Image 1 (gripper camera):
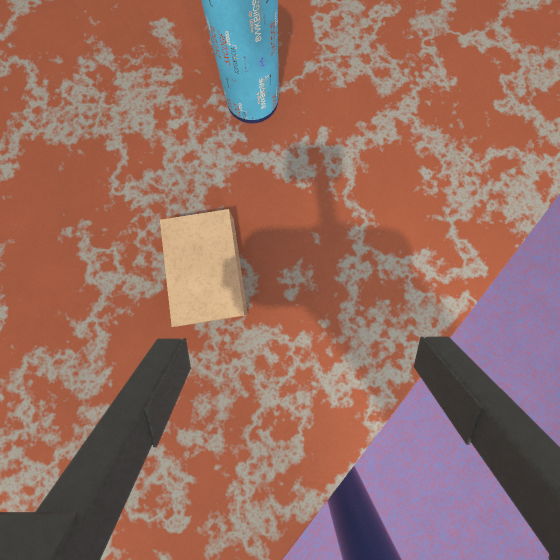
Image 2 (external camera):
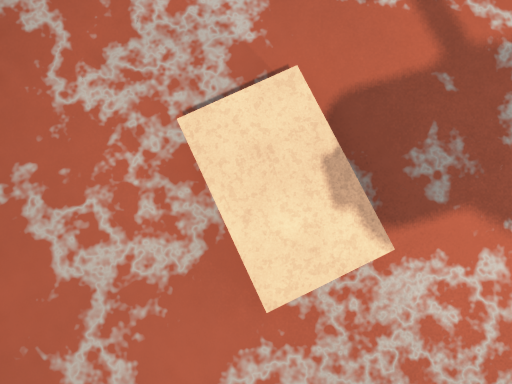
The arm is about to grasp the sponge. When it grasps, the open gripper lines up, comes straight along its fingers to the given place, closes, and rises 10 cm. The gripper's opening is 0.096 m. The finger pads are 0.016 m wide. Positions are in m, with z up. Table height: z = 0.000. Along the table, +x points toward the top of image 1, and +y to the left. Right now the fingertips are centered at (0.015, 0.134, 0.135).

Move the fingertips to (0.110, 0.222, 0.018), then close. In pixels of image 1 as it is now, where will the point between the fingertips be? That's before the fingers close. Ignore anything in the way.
(191, 225)

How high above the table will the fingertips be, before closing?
0.018 m

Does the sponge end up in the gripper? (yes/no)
yes

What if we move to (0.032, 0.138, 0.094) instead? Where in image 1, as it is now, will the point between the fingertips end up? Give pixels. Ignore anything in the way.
(289, 313)

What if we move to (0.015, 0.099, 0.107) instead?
(365, 345)

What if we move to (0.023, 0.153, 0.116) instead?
(261, 331)

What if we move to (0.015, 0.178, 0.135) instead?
(198, 352)
